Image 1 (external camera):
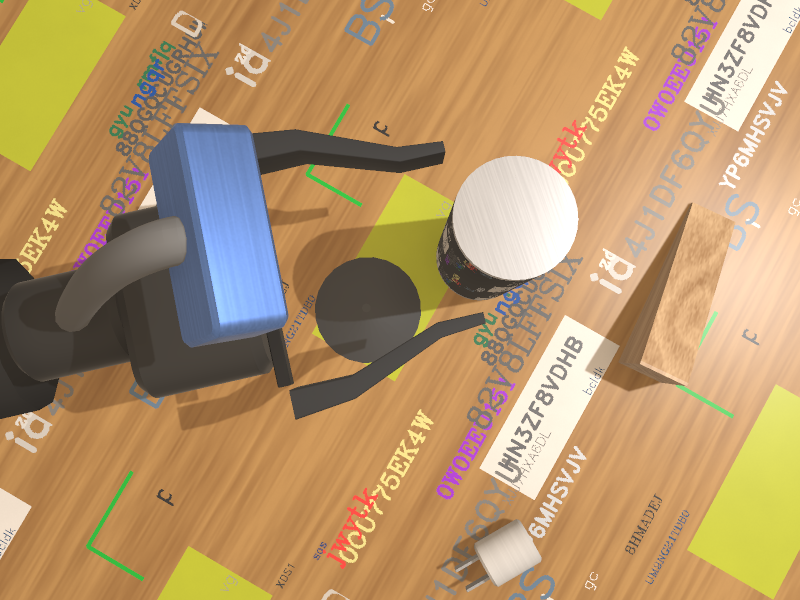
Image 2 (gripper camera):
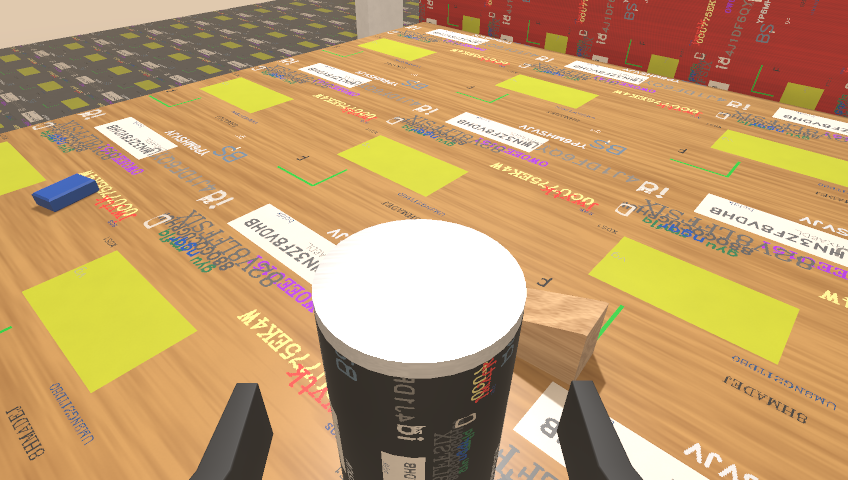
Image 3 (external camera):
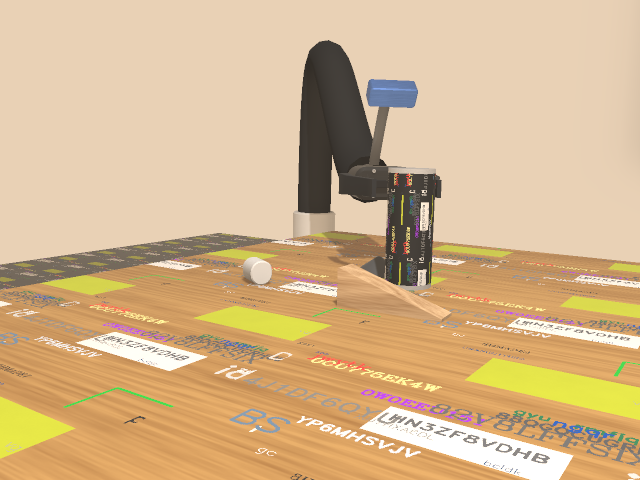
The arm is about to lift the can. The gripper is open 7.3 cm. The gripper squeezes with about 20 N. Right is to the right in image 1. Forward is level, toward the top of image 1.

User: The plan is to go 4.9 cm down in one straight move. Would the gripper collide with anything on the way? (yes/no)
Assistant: no
